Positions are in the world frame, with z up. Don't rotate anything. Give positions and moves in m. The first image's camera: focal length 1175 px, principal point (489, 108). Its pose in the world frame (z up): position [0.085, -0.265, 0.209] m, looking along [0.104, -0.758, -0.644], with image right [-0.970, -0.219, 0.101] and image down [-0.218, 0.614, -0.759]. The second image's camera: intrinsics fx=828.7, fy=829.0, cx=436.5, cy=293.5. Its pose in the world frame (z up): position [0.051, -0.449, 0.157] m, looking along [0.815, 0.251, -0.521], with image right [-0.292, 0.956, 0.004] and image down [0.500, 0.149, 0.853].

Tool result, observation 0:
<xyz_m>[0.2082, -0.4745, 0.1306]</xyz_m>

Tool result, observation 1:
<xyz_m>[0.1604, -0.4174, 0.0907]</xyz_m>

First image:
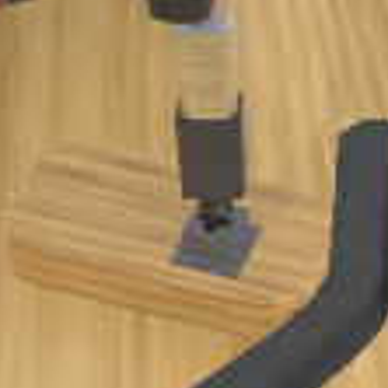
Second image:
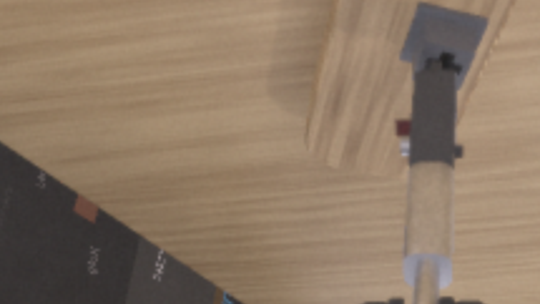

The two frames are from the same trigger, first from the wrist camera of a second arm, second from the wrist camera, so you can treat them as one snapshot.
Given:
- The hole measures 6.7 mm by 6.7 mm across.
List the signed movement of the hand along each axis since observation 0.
[-0.0478, 0.0571, -0.0399]

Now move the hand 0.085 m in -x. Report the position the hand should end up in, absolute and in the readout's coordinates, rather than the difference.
[0.0754, -0.4174, 0.0907]

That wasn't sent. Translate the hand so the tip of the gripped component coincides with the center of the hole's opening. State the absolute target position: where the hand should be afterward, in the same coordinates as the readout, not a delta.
[0.1604, -0.4161, 0.0887]
